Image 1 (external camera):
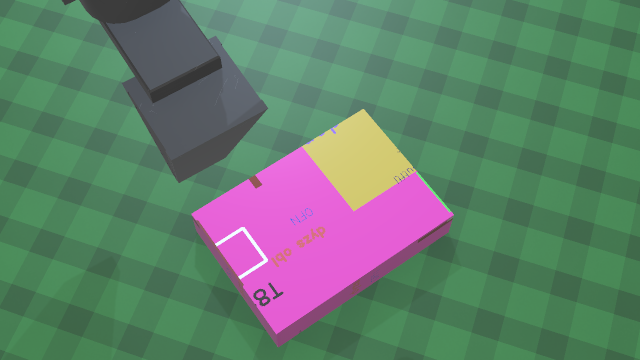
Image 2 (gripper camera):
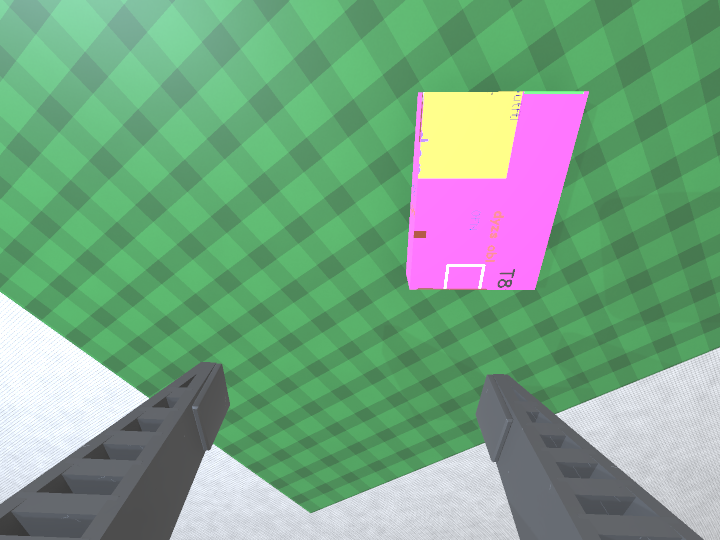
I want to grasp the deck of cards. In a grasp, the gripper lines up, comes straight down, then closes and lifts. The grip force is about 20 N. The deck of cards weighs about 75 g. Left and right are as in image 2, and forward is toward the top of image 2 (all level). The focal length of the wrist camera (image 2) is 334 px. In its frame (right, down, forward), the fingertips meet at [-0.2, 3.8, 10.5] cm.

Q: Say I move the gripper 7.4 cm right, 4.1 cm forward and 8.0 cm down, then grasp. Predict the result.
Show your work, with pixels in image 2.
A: Open fingertips: [432, 192] and [602, 199]
Their height above the table: 0.6 cm
Way in: a finger hits the deck of cards at [430, 217].
Answer: A finger hits the deck of cards on the way in.
